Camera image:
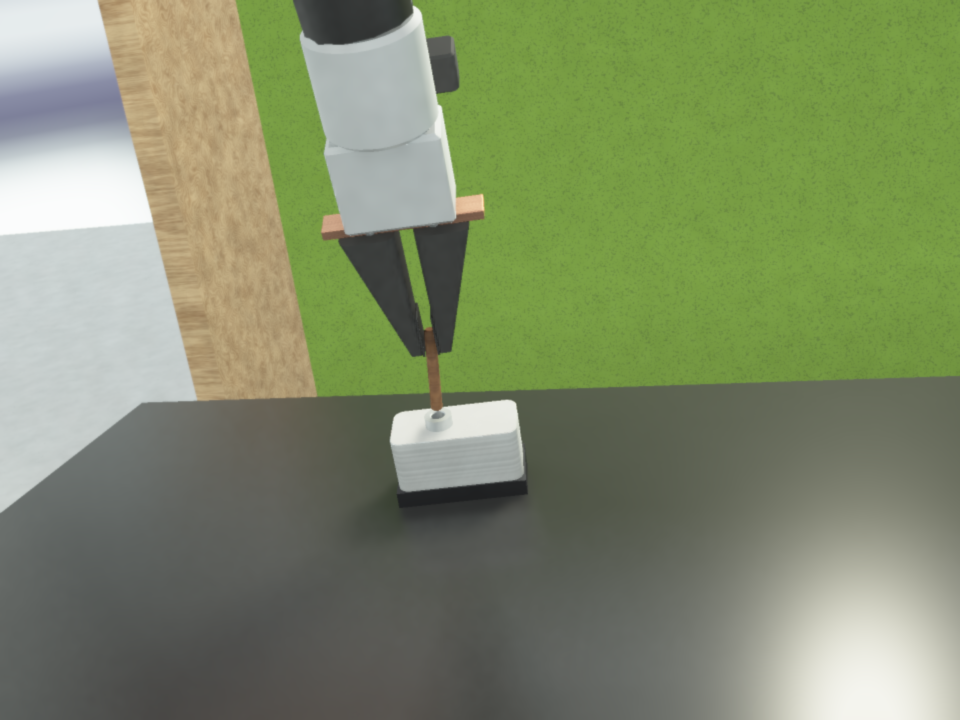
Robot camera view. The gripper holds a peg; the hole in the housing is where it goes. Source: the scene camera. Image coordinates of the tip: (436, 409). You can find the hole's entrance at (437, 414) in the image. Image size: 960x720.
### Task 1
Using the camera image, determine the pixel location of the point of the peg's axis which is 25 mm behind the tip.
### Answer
(433, 372)

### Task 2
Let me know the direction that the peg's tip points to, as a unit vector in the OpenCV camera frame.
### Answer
[0.06, 0.91, 0.41]

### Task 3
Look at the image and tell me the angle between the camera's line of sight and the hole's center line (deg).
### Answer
60 degrees

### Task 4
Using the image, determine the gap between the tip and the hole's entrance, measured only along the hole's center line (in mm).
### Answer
4 mm

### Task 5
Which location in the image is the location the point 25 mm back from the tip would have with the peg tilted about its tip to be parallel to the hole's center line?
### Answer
(430, 373)

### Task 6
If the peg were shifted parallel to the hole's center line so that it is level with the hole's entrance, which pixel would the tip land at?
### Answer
(438, 414)

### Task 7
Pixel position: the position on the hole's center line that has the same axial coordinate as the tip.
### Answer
(436, 409)

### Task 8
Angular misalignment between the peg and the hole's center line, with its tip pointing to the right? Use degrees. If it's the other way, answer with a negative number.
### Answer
-5

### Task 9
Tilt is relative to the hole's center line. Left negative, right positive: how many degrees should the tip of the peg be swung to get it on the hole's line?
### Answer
5°

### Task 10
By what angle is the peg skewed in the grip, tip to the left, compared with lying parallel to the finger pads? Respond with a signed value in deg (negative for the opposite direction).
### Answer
5

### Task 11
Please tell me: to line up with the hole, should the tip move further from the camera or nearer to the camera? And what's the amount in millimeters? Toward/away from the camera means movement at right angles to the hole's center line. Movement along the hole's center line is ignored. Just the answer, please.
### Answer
0 mm

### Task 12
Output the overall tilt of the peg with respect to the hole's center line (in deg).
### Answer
6 degrees
